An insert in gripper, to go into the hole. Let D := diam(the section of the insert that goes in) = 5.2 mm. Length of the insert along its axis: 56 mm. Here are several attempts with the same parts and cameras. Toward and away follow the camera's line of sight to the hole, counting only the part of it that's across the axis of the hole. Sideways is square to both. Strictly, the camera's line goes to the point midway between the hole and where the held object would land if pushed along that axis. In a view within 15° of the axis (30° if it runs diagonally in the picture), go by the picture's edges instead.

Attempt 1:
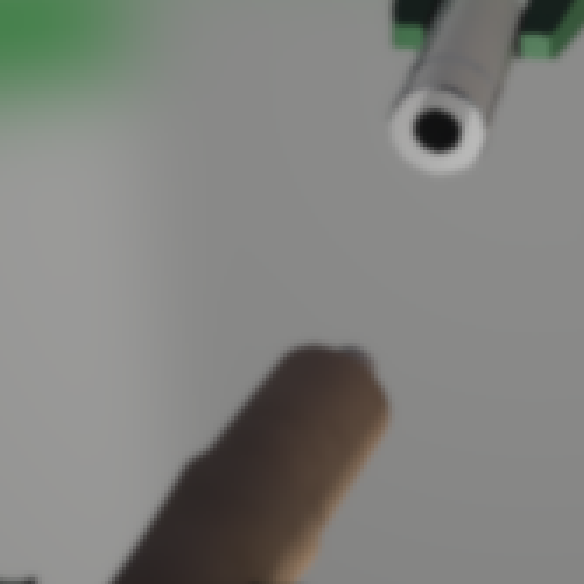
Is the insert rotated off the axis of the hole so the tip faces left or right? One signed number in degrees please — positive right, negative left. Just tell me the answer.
11

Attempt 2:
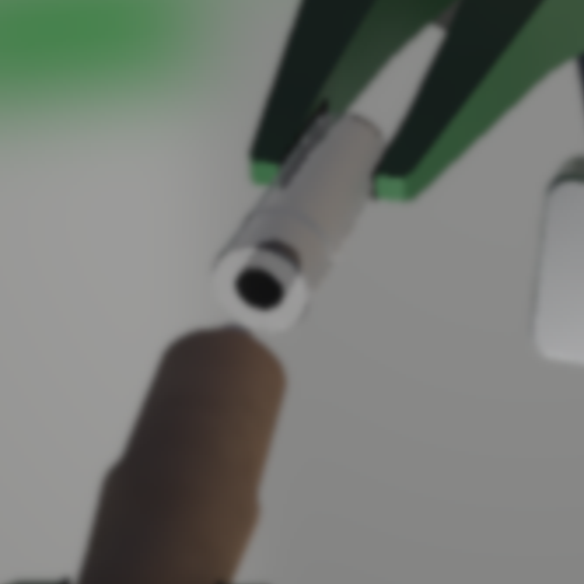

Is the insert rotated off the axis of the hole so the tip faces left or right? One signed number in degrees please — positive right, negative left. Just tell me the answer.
-9
